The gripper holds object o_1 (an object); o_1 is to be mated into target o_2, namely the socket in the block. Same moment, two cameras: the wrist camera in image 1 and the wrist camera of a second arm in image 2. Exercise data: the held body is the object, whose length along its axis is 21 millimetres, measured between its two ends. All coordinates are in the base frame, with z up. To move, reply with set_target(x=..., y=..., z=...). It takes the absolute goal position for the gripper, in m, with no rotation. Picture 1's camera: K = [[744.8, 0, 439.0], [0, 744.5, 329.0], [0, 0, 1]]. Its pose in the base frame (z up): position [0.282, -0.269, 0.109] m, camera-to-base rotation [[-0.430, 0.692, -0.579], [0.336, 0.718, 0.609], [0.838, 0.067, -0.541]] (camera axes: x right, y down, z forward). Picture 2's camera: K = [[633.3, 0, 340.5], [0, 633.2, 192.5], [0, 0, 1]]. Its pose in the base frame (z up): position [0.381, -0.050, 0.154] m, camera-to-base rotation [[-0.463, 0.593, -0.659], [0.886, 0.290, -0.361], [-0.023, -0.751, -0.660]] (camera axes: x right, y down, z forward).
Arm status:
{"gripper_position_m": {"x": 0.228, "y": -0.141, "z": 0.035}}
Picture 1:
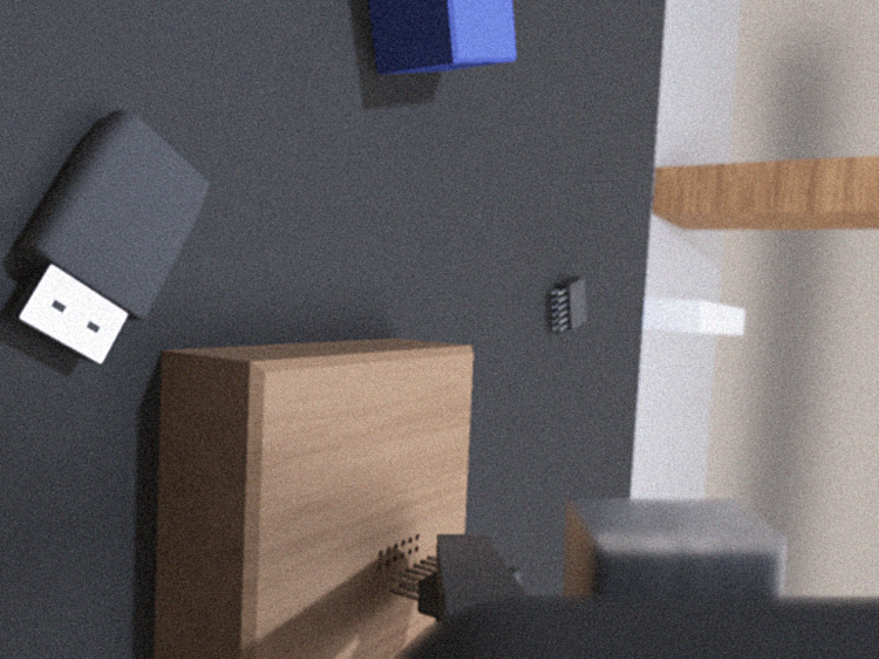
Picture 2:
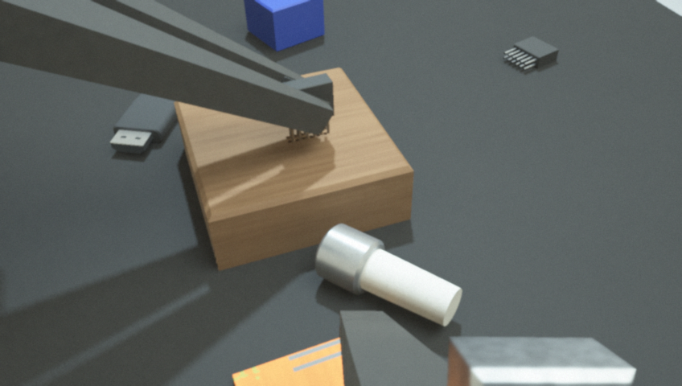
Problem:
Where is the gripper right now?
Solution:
{"x": 0.228, "y": -0.141, "z": 0.035}
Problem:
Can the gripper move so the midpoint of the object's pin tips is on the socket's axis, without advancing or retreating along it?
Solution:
set_target(x=0.225, y=-0.144, z=0.035)
